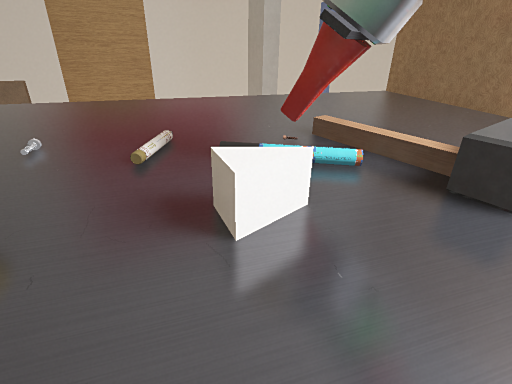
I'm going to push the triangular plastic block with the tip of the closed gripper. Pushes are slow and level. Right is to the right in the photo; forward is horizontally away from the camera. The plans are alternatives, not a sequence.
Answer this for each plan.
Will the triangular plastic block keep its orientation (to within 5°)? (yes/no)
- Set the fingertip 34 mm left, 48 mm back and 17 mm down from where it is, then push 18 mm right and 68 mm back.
no
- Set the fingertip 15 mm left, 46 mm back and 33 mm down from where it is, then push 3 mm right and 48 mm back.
no
